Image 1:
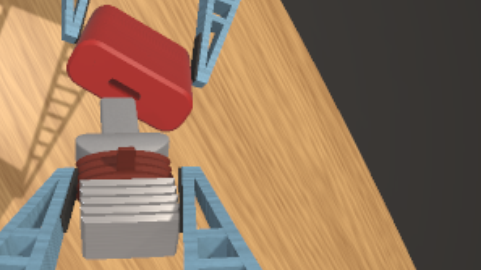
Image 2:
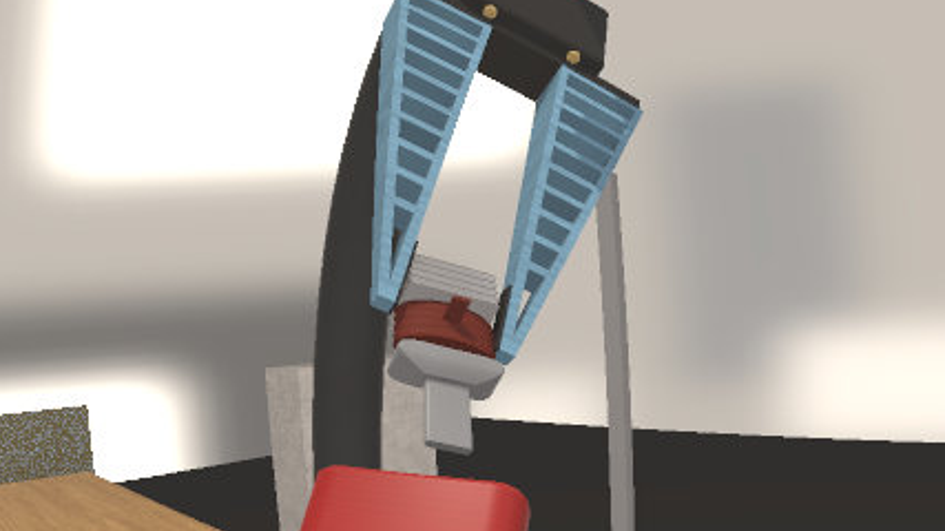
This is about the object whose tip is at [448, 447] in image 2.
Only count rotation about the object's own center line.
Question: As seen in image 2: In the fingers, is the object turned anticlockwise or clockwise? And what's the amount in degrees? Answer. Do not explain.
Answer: anticlockwise, 6.7°
